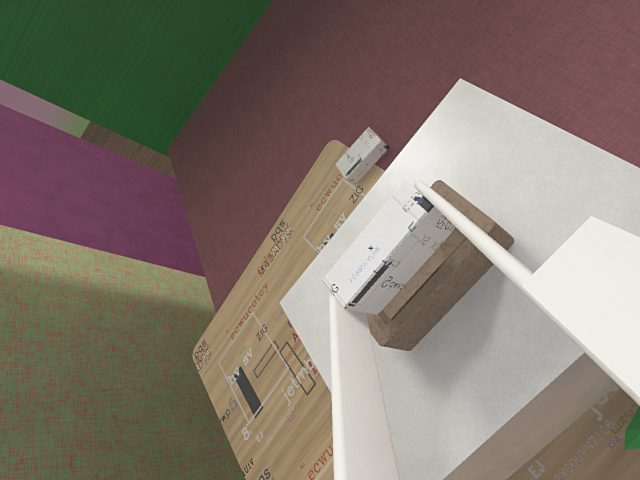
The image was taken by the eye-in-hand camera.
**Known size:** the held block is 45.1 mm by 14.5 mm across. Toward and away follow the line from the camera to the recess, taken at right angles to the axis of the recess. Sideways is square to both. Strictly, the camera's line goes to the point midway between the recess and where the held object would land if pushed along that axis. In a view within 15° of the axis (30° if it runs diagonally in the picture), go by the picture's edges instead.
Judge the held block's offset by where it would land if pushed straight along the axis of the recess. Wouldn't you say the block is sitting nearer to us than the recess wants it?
Yes
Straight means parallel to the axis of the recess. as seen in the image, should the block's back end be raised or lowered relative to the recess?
it should be raised.
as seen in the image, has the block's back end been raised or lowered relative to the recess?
it's been lowered.
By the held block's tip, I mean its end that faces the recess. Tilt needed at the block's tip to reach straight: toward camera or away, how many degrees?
Toward, 5.8°
